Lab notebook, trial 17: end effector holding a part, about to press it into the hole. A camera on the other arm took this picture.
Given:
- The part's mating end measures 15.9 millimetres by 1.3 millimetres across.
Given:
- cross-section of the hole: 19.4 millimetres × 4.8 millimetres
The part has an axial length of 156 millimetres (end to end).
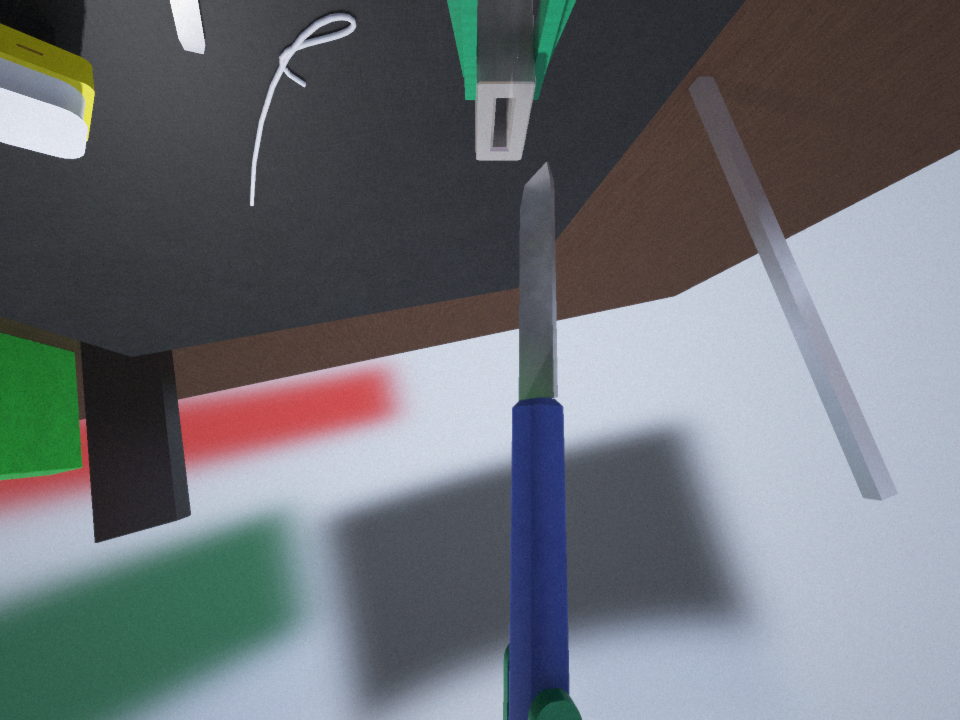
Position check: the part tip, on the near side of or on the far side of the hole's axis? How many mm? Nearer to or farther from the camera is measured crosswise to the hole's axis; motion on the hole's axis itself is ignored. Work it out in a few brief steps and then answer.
Tip at [535, 174], hole at [501, 127]
Gap along the axis ≈ 16.3 mm
Pushed straight in, it lands at [534, 127]
Its miss has a component of 3.9 px to the far side
Scale that way ≈ 2.46 px/mm
Offset = 3.9 / 2.46 = 1.6 mm
Final answer: far side, 1.6 mm

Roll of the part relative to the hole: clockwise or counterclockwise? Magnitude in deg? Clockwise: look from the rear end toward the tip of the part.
clockwise, 25°

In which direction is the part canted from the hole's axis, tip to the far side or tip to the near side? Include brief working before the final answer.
If it were straight, the part would be seen about 55° from end-on
It's seen about 51° from end-on
Its rear end leans 55 - 51 = 4° to the near side, so its tip points to the far side
Final answer: far side

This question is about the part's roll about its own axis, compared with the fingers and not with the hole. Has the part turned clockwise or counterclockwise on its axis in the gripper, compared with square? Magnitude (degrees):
clockwise, 15°

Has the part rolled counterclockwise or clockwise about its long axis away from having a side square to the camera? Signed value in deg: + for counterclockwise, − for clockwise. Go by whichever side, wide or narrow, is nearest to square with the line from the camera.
-35

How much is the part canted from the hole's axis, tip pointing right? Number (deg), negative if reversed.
1
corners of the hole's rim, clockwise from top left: [496, 100], [512, 100], [506, 149], [492, 149]
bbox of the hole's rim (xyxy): [492, 100, 512, 149]
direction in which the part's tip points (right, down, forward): [0.04, -0.97, 0.23]
